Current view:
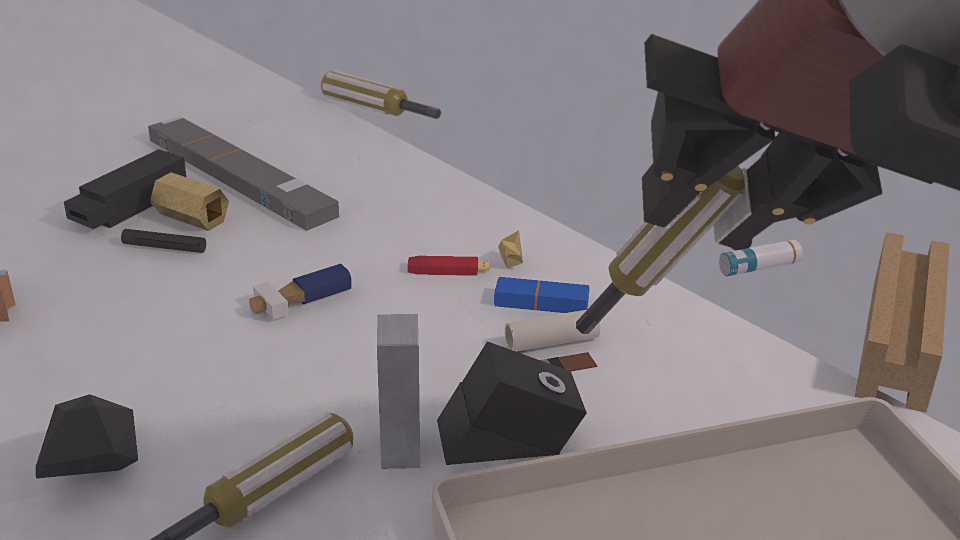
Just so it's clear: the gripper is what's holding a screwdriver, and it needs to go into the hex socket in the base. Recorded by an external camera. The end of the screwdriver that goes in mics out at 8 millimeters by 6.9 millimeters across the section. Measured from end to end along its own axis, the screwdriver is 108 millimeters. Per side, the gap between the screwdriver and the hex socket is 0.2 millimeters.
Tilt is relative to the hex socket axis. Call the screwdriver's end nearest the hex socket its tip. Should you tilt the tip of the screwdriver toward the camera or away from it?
toward
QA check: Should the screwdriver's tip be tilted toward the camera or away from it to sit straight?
The tip should be tilted 13° toward the camera.
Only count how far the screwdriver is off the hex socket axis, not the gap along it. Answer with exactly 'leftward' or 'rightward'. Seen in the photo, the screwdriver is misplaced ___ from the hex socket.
leftward
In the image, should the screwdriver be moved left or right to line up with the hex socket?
Right
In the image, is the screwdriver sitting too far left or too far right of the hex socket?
Left
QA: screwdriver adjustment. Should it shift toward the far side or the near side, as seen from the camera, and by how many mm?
Near side, 3.9 mm
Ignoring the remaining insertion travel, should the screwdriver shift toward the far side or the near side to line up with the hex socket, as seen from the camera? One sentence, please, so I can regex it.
It should shift toward the near side.
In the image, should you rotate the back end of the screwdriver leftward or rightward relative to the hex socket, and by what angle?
Leftward, 7°
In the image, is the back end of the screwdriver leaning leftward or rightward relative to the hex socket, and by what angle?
Rightward, 7°
